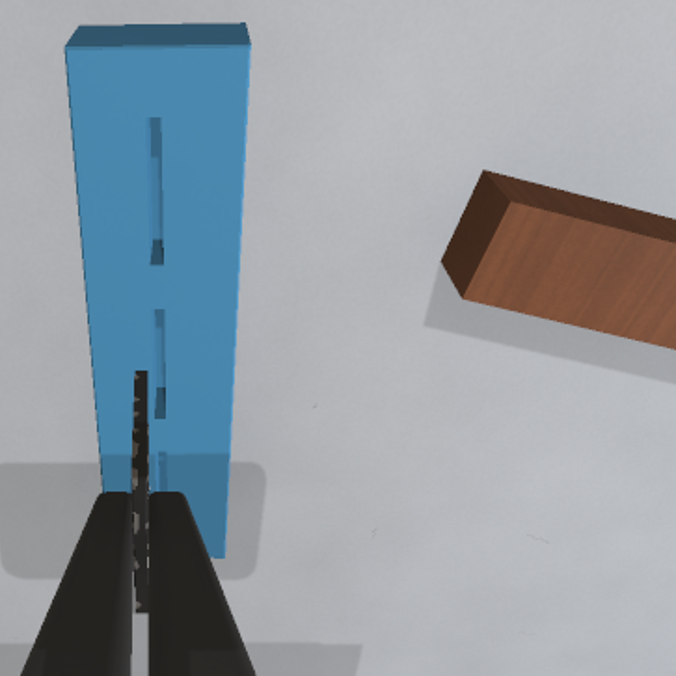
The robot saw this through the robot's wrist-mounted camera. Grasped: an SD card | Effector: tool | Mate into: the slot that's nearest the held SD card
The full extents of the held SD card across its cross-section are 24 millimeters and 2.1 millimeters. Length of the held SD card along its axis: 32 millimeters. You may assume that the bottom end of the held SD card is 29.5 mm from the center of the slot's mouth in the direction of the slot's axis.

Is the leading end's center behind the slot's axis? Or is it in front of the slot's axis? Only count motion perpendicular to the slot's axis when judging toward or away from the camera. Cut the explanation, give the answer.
in front

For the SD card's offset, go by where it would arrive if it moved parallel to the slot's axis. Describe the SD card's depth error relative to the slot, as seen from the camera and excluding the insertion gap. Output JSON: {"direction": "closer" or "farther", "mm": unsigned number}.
{"direction": "closer", "mm": 3}

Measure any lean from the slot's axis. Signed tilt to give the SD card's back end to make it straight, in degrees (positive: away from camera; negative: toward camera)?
+4°

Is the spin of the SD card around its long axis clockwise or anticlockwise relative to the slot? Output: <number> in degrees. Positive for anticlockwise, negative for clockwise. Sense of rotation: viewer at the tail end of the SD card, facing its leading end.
-1

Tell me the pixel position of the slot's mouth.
(159, 366)

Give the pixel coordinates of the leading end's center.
(142, 435)

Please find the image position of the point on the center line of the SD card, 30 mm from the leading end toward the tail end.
(140, 542)

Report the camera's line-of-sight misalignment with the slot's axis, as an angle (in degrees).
29°

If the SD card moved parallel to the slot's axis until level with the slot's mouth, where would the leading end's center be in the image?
(150, 352)

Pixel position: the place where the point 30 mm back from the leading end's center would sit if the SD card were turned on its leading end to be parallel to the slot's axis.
(130, 552)
